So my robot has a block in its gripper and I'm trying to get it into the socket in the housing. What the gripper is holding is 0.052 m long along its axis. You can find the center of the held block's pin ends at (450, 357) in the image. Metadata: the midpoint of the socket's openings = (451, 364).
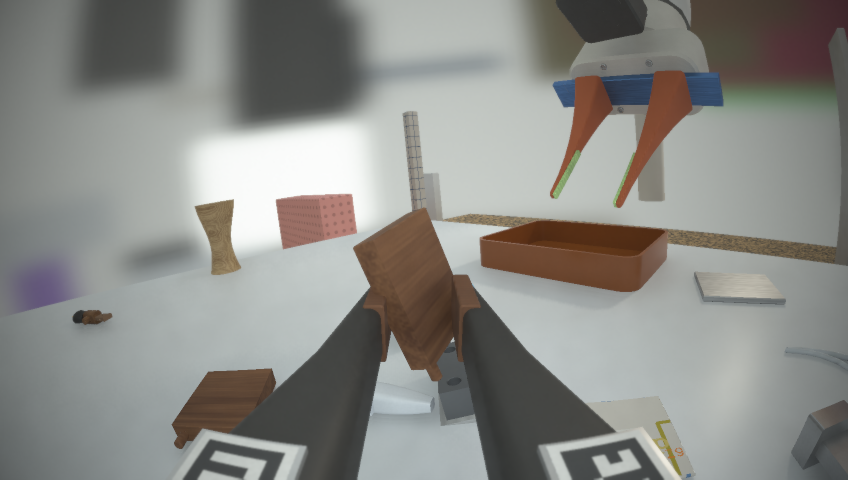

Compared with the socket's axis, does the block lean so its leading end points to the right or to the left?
right
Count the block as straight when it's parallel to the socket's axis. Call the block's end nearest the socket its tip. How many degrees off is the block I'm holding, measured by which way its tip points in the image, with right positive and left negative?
8°
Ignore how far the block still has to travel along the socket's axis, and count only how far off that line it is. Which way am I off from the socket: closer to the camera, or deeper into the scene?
Closer to the camera.
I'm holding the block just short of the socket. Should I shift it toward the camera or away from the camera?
I should shift it away from the camera.
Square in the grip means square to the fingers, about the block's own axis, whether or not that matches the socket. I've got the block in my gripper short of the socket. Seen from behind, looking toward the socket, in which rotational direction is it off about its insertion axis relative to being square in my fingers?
Clockwise
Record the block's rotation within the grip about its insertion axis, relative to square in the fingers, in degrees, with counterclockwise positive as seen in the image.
-28°
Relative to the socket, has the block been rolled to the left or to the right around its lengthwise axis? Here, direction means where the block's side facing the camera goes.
left
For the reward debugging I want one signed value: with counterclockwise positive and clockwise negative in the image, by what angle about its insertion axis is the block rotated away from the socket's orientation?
-28°
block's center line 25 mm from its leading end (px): (424, 298)
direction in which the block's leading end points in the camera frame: [0.38, 0.91, 0.18]
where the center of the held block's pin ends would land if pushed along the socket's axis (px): (455, 375)
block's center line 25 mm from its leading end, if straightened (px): (434, 294)
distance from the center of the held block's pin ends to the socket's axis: 8.3 mm
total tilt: 8°
